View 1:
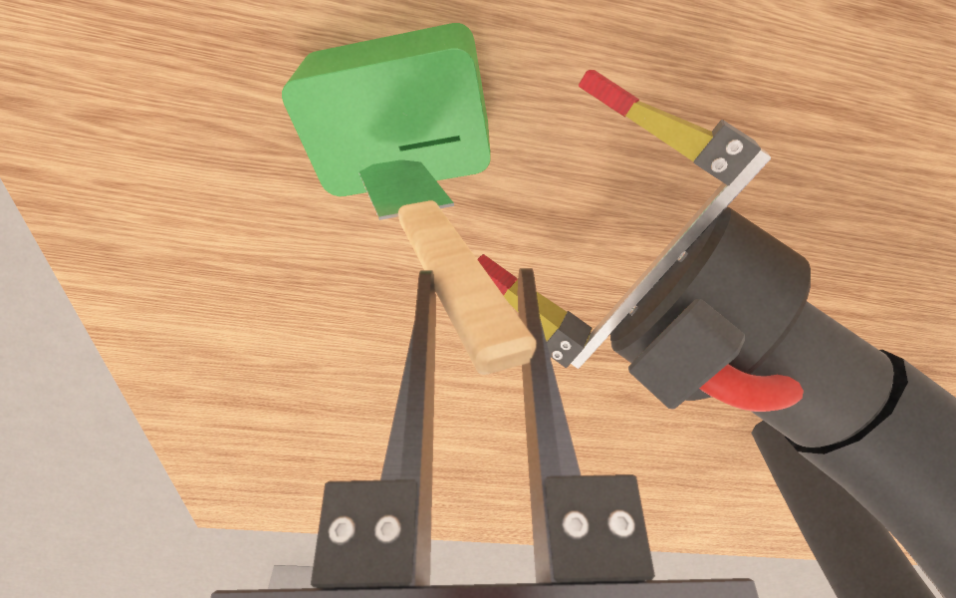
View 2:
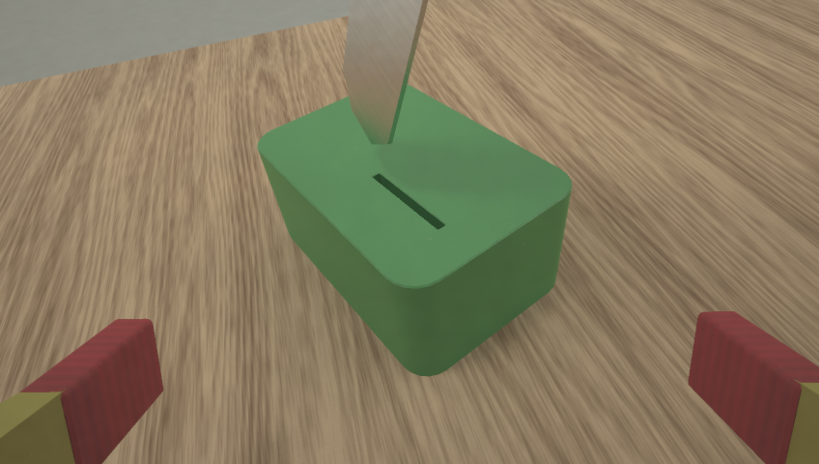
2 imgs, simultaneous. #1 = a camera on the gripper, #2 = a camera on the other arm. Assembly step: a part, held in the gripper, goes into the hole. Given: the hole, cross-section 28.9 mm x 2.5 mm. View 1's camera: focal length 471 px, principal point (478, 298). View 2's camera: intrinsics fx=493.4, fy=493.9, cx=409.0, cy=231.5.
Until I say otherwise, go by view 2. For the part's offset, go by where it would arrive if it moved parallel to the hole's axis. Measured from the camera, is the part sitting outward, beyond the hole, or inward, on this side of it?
Outward
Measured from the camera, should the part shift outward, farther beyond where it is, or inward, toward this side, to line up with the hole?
Inward
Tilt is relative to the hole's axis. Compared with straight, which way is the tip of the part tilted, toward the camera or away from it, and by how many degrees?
Away from the camera, 15°
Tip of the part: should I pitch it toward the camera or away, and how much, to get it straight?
Toward, 15°
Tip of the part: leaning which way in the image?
Left
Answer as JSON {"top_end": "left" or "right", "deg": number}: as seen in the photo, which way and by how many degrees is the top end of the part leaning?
{"top_end": "right", "deg": 15}
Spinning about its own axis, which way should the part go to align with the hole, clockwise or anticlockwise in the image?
It should go anticlockwise.
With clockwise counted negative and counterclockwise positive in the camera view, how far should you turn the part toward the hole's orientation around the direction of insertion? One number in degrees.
+9°
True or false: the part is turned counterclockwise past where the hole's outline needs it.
False
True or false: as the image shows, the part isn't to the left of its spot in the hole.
False
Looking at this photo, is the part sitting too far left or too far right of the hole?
It's sitting too far left.
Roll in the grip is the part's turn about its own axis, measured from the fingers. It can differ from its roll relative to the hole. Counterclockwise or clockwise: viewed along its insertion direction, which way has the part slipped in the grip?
It has slipped counterclockwise in the grip.
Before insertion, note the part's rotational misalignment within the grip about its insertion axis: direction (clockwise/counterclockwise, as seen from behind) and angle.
Counterclockwise, 2°
